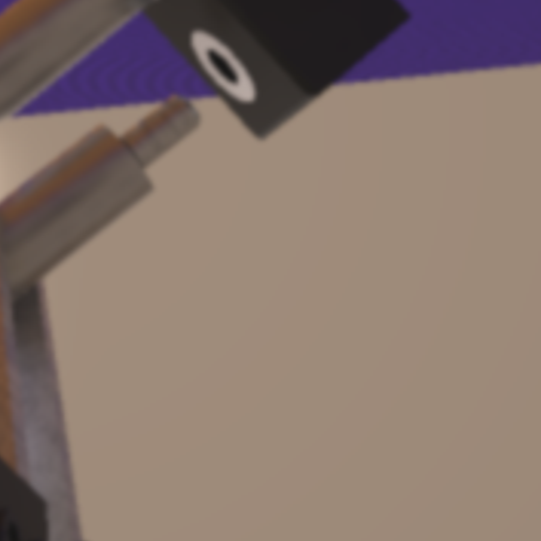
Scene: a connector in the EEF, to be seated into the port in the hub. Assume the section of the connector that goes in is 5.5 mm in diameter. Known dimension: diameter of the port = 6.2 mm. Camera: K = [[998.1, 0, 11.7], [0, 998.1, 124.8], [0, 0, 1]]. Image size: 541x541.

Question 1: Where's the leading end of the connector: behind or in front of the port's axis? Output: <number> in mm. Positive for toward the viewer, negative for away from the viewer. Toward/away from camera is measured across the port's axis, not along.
-1.0
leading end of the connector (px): (190, 107)
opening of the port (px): (222, 66)
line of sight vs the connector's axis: 77°
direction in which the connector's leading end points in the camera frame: [0.79, -0.61, 0.08]
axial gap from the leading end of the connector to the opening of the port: 6.8 mm
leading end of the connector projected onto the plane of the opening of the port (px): (227, 76)
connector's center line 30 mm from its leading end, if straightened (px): (19, 251)
